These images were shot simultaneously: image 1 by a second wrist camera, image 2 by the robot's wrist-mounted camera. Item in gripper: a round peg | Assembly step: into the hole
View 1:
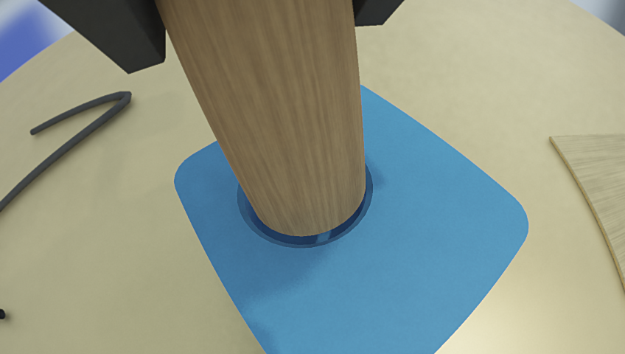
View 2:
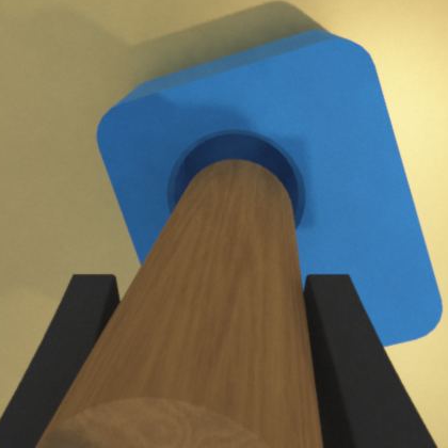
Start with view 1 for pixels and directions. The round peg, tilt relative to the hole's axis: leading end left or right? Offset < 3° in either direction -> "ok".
right

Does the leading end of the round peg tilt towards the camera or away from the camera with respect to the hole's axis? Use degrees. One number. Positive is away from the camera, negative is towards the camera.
-5

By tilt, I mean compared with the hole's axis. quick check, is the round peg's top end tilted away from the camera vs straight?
yes

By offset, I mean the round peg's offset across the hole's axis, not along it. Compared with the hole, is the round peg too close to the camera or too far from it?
Too close
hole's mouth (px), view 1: (303, 184)
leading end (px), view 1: (307, 185)
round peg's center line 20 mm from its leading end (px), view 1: (290, 125)
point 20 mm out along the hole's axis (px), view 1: (295, 131)
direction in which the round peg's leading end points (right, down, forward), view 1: [0.16, 0.66, 0.74]
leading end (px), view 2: (236, 214)
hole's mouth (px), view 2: (235, 196)
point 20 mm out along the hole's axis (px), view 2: (234, 234)
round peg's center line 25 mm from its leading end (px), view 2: (227, 259)
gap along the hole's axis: 3.8 mm
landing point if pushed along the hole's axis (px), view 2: (236, 208)
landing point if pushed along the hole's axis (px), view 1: (308, 193)
